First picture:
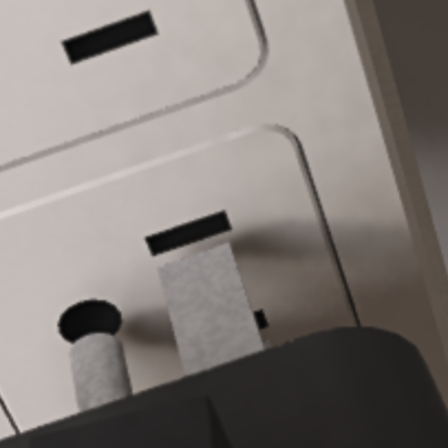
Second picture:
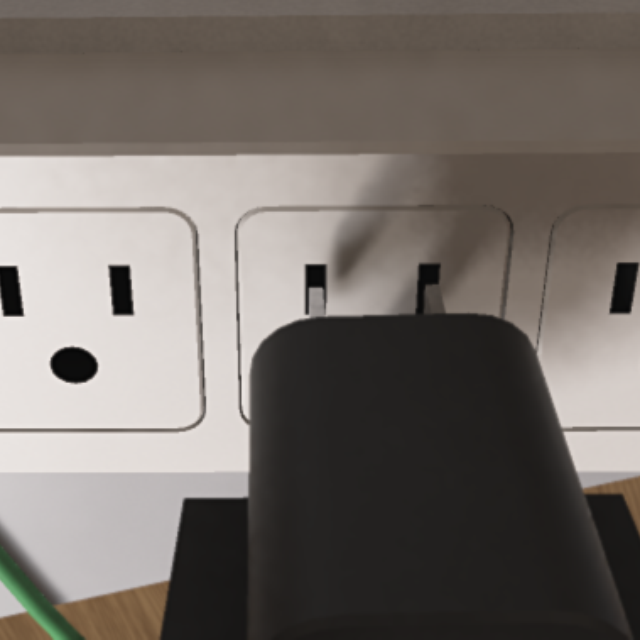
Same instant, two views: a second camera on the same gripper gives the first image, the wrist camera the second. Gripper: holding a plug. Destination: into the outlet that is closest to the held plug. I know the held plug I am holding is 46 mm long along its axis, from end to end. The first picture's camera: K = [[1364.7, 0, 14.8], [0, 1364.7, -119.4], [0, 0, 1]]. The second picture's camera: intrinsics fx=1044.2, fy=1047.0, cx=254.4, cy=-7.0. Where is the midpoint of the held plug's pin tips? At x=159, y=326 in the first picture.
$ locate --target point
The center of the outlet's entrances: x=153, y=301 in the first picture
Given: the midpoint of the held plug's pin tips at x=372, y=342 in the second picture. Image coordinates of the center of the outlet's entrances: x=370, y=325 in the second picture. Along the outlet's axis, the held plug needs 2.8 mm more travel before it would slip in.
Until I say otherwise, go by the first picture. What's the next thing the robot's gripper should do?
It's lined up and straight, so slide it straight in.
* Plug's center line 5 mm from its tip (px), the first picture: x=170, y=372
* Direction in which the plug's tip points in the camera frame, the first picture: [-0.10, -0.49, 0.87]
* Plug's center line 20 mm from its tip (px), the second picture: x=393, y=492
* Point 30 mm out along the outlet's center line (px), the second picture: x=400, y=560
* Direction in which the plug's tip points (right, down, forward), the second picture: [0.00, -0.41, 0.91]
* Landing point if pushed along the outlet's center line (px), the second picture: x=370, y=325
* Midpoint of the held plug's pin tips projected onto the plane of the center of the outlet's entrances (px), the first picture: x=153, y=301
